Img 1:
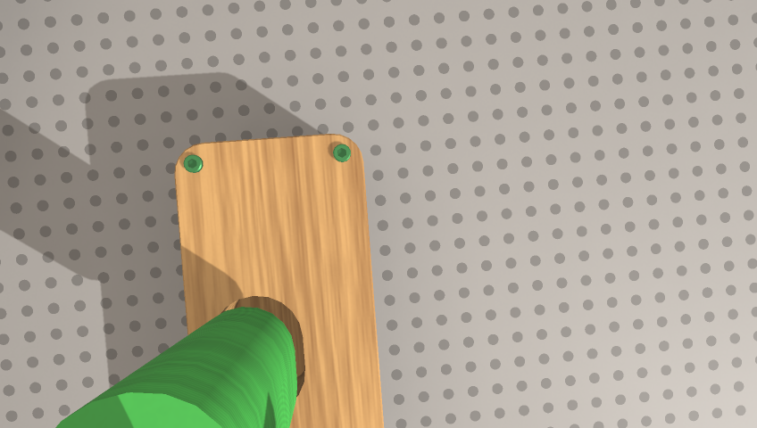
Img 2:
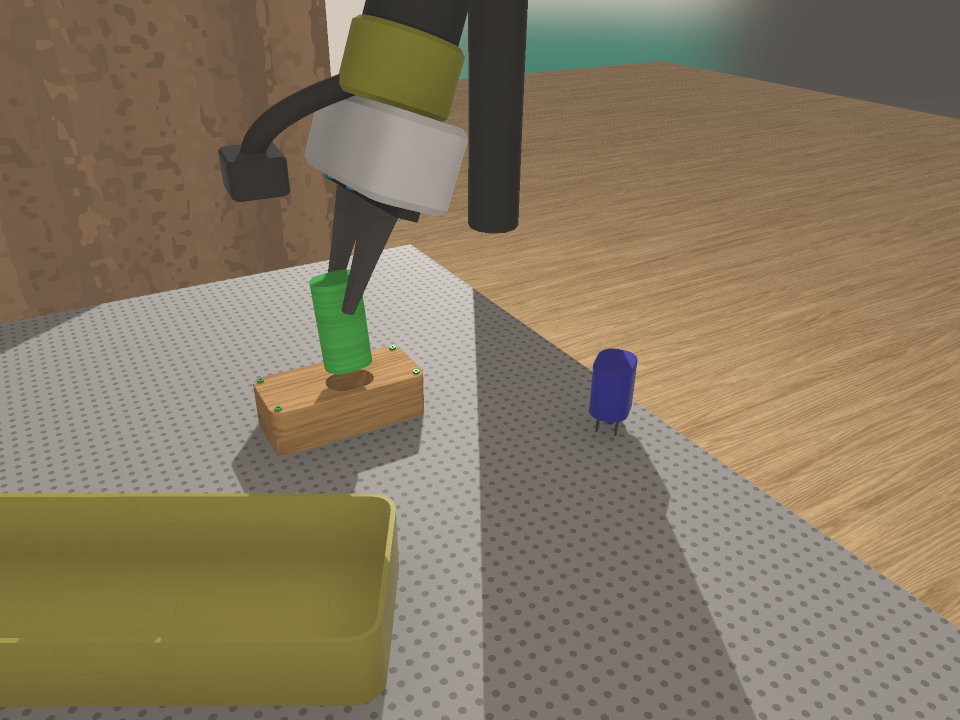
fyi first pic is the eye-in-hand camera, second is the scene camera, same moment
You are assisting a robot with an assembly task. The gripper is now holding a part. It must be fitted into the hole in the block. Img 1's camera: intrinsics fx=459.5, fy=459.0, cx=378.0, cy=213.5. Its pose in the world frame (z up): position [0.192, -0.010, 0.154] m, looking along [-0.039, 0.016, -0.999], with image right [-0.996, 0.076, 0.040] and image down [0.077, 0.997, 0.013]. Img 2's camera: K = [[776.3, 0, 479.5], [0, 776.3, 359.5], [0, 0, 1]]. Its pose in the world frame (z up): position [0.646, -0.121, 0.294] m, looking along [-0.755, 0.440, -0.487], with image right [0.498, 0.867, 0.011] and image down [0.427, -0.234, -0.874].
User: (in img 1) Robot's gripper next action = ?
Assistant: Tilt the part's back end 3° to the left and 3° toward the bottom of the picture, pivoting on its leading end. Then slide it straight in.
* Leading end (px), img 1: (246,373)
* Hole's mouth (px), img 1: (258,356)
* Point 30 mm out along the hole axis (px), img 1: (224,405)
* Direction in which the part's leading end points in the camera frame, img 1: [-0.09, 0.05, 0.99]
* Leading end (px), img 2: (348,363)
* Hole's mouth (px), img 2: (349,379)
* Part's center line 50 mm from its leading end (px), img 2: (337,293)
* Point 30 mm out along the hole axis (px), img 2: (346,339)
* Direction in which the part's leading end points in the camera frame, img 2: [0.06, 0.88, 0.47]
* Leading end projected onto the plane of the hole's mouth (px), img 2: (349,379)
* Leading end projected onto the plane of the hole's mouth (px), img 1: (257,356)
